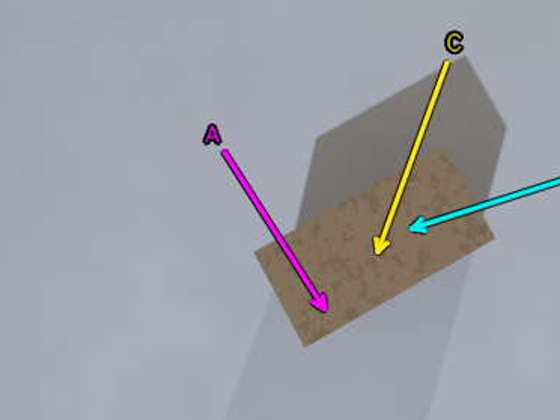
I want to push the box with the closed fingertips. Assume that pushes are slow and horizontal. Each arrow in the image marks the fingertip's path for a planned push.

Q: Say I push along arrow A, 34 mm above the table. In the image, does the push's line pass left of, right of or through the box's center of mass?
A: Left of it

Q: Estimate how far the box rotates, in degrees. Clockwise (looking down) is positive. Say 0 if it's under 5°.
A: -51
